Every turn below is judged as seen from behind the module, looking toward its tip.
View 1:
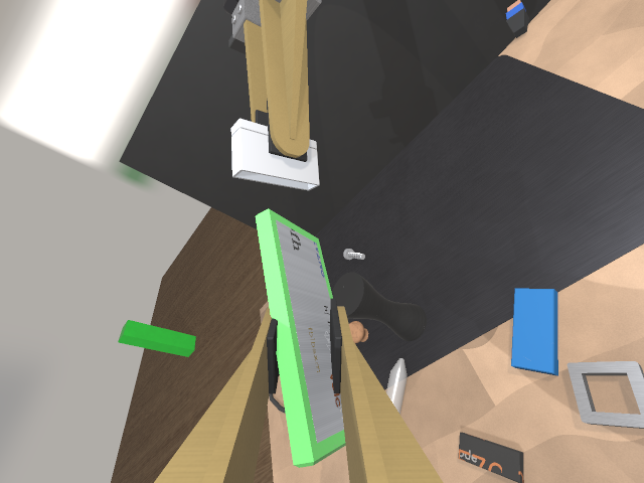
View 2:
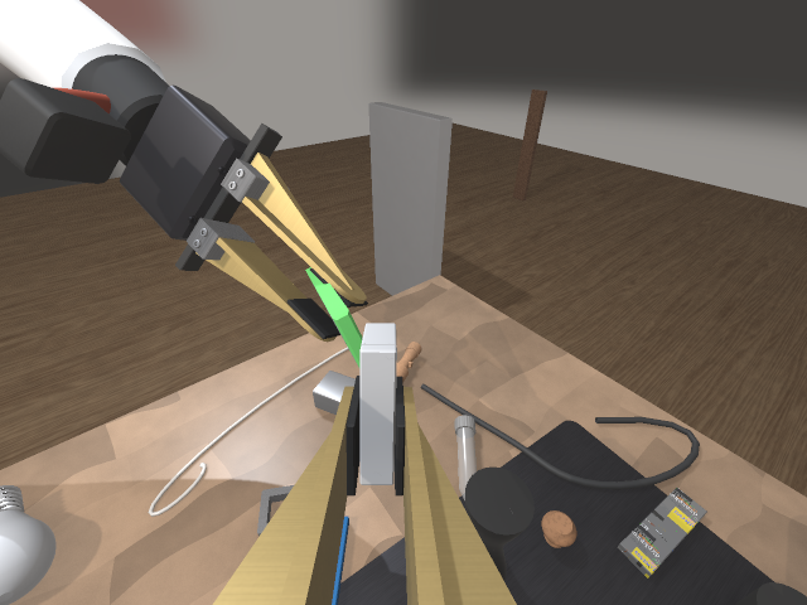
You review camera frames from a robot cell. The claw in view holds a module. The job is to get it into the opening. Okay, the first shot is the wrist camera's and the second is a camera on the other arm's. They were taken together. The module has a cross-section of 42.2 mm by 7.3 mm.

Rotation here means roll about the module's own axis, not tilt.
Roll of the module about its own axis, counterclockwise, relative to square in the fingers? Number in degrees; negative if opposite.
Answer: 30.8

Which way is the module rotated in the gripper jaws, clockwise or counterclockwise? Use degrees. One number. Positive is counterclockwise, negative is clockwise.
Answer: 30.8

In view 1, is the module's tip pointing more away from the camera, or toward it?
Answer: Away
